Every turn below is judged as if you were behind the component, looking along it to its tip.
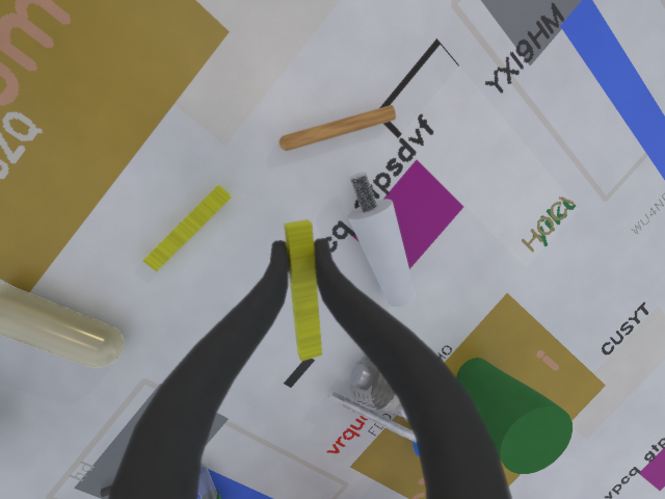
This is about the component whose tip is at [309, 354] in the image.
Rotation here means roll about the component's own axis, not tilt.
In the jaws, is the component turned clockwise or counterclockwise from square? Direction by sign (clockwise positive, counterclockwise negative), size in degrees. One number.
-15
